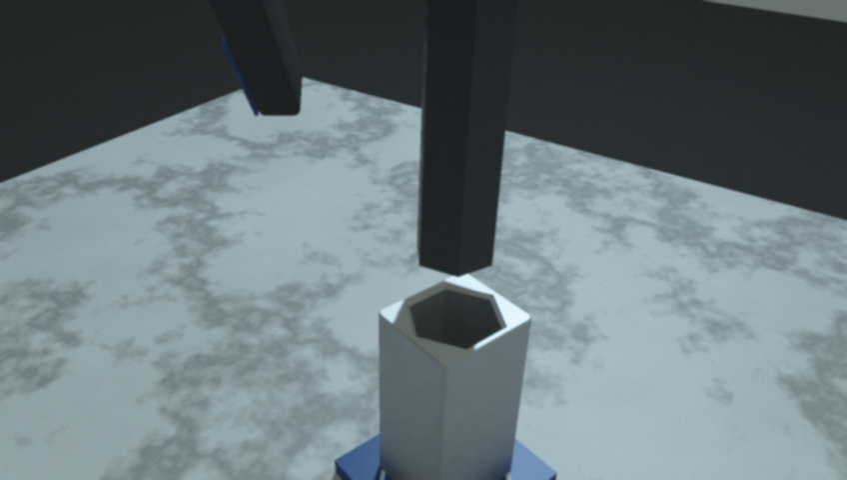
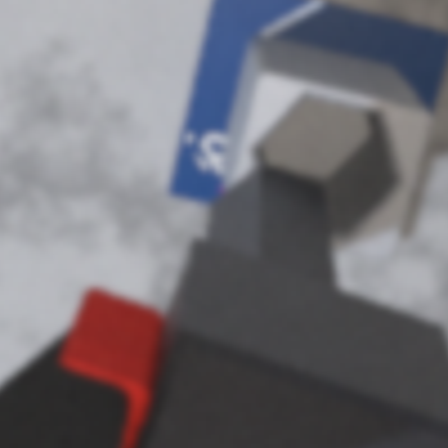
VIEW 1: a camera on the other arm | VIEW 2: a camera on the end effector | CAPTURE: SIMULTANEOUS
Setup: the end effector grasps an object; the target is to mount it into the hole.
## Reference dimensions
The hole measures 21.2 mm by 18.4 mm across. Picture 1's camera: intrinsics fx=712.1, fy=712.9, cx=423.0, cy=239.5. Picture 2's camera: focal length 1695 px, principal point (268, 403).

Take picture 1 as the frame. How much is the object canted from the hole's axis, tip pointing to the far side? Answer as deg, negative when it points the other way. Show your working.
If it were straight, the object would be seen about 57° from end-on
It's seen about 59° from end-on
Its back end leans 59 - 57 = 2° to the far side, so its tip points to the near side
Final answer: -2

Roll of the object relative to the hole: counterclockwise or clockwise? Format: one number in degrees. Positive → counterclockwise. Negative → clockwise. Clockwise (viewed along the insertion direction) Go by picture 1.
-7

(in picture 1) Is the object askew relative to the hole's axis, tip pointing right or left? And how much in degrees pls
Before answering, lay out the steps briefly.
Tip at (453, 254)
50 mm back along its center line: (468, 25)
If it were straight, that would be at (467, 27)
The difference has a component of 1.4 px right
At about 5.39 px/mm, that's 1.4 / 5.39 = 0.3 mm
Its back end leans asin(0.3 / 50) = 0° that way
Final answer: 0°

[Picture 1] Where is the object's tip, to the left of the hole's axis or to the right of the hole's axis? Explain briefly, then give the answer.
Tip at (453, 254), hole at (455, 314)
Gap along the axis ≈ 8.5 mm
Pushed straight in, it lands at (451, 285)
Its miss has a component of 4.9 px left
Scale that way ≈ 4.51 px/mm
Offset = 4.9 / 4.51 = 1.1 mm
Final answer: left

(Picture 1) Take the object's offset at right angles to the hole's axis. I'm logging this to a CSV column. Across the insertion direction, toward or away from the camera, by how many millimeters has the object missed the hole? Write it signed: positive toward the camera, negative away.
-10.4

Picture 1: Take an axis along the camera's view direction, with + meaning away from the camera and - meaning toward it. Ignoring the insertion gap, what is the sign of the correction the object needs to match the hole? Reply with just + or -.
-
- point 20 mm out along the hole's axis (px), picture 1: (460, 235)
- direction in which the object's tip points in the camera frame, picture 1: [-0.03, 0.87, 0.50]
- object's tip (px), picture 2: (272, 225)
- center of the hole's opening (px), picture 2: (327, 168)
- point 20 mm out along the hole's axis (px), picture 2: (337, 196)
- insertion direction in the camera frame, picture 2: [-0.03, -0.32, 0.95]
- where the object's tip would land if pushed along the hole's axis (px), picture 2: (270, 213)

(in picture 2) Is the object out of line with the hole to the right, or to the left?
left

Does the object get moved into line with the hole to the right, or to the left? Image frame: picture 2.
right

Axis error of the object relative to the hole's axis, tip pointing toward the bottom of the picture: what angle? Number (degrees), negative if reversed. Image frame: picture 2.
-1

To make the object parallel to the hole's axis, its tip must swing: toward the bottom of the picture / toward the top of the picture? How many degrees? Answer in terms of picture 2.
down, 1°
